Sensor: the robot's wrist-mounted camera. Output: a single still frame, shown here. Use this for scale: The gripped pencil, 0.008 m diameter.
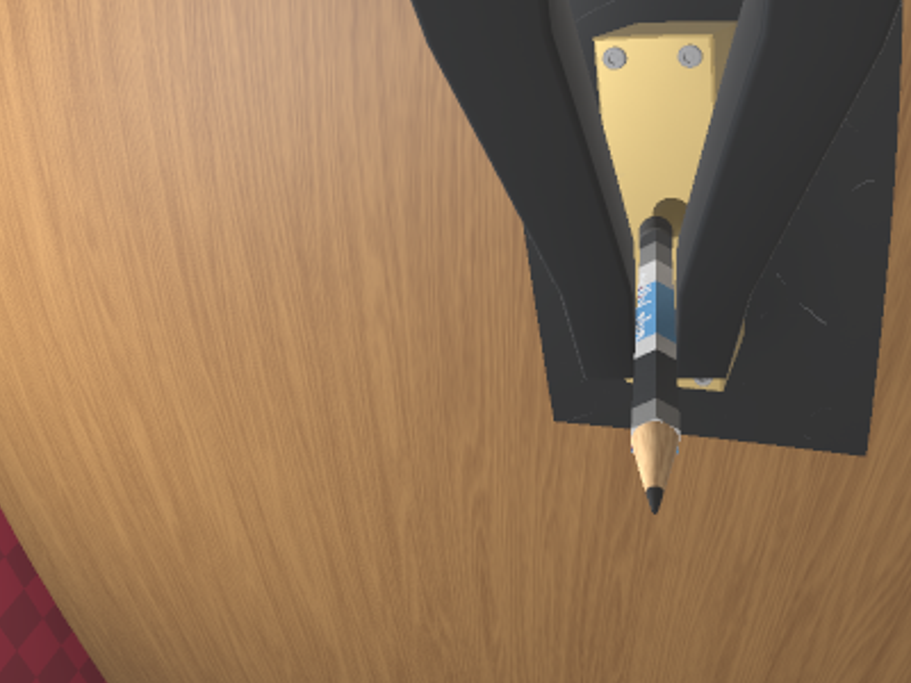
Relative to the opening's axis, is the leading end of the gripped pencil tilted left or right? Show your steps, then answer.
Leading end at [655, 230]
50 mm back along its center line: [655, 321]
If it were straight, that would be at [585, 322]
The difference has a component of 67.8 px right
At about 5.22 px/mm, that's 67.8 / 5.22 = 13.0 mm
Its tail end leans asin(13.0 / 50) = 15° that way, so its leading end points left
Answer: Left
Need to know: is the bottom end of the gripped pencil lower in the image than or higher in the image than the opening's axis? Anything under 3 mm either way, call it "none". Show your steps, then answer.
Leading end at [655, 230], opening at [673, 217]
Gap along the axis ≈ 19.6 mm
Pushed straight in, it lands at [675, 204]
Its miss has a component of 13.1 px up in the image
Scale that way ≈ 3.51 px/mm
Offset = 13.1 / 3.51 = 3.7 mm
Answer: Higher
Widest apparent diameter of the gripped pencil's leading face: 25 px
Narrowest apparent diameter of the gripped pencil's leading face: 23 px
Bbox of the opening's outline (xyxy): [652, 197, 694, 237]
